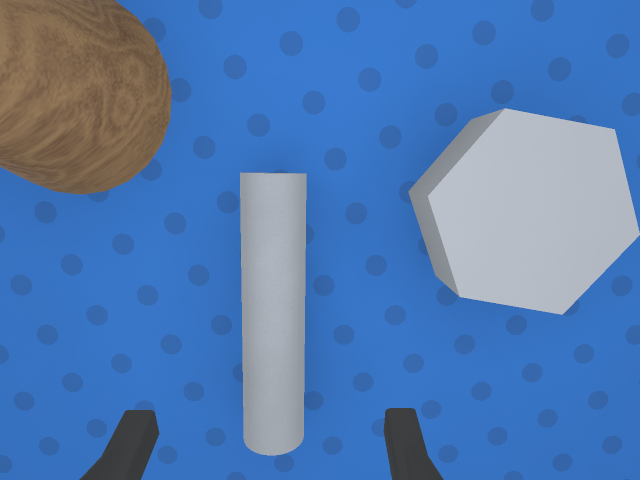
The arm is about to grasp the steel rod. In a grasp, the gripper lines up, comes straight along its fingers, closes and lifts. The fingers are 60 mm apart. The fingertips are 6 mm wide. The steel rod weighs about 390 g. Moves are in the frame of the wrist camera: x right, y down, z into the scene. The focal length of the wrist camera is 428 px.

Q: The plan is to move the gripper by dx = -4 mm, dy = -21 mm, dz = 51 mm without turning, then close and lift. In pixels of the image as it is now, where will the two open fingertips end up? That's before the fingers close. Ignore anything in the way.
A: (197, 310) and (353, 310)

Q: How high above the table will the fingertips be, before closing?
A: 14 mm

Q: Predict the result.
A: It's held firmly, and lifts cleanly.
